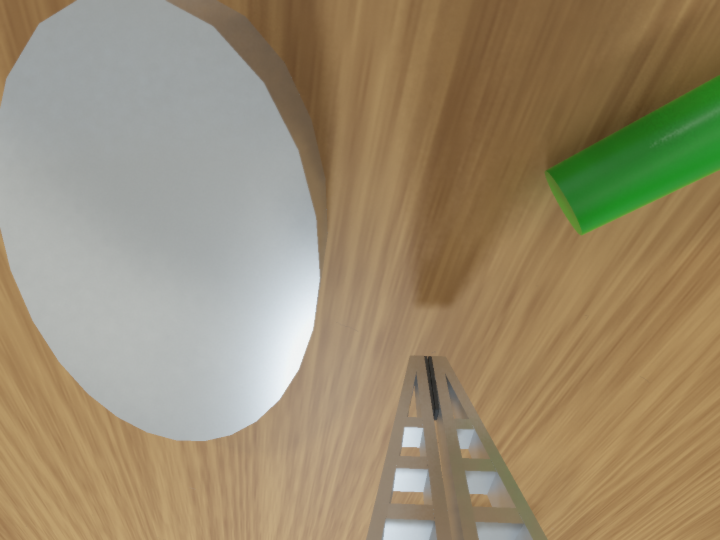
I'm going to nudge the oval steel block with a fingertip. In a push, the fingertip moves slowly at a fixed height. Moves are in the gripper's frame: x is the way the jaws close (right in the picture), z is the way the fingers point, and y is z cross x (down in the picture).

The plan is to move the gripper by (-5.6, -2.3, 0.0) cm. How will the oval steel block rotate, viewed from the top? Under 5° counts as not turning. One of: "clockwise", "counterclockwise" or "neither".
neither

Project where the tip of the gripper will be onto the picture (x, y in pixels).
(219, 295)
